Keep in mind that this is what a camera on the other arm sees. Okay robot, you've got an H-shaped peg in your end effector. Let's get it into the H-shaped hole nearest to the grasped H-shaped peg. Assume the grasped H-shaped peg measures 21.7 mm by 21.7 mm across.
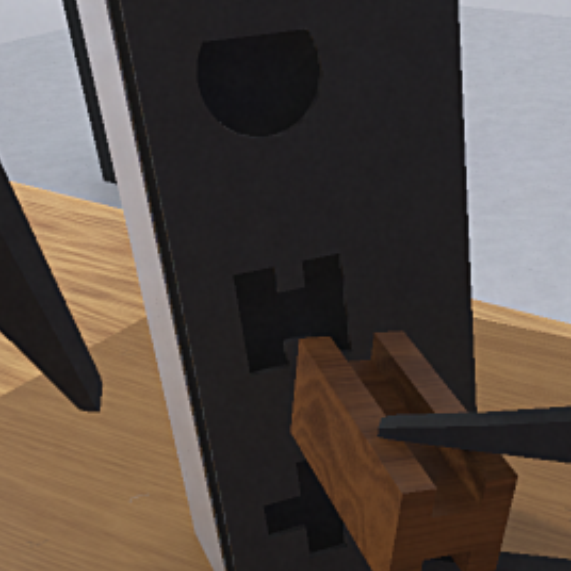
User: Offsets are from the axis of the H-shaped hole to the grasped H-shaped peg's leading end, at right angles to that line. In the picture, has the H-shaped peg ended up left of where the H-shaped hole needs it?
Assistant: Yes
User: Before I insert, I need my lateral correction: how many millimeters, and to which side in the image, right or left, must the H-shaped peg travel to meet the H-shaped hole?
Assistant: 1 mm, right
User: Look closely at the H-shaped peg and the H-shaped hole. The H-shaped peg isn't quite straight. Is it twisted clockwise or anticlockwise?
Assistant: clockwise
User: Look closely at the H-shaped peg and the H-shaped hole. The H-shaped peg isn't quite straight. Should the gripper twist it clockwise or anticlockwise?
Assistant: anticlockwise
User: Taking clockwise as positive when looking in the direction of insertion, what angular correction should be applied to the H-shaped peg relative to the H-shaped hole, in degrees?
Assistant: -10°
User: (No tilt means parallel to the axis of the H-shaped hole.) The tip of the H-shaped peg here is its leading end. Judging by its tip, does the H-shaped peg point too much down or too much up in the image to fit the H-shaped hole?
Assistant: up
